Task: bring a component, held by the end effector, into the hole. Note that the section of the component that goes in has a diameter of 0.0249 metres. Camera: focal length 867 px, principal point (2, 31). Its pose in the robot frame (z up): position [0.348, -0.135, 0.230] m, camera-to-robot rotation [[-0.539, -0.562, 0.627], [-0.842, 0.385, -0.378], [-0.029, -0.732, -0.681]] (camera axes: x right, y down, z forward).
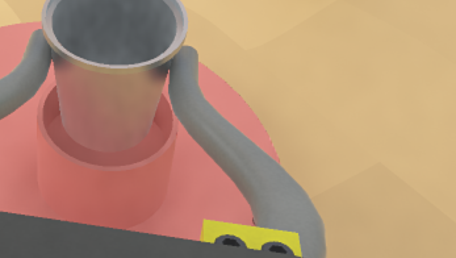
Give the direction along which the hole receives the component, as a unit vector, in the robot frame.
[0.00, 0.00, -1.00]
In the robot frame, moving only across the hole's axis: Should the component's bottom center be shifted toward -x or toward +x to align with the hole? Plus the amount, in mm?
7.7 mm +x
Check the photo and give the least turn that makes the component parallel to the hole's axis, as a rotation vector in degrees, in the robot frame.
[0, 0, 0]
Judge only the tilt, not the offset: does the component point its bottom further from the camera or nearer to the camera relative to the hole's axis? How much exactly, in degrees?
0 deg
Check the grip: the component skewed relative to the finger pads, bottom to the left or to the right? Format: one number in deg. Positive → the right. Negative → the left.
0
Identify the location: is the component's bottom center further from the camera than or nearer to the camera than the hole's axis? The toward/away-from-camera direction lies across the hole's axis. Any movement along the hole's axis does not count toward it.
Nearer
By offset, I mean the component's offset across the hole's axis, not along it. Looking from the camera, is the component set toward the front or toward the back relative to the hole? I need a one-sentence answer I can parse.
It is set toward the front.
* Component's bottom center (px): (106, 116)
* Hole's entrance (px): (107, 114)
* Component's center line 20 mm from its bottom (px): (110, 65)
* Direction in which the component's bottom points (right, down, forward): [0.03, 0.73, 0.68]
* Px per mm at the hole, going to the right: 3.4
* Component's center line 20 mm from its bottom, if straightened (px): (110, 65)
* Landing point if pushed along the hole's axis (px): (104, 141)
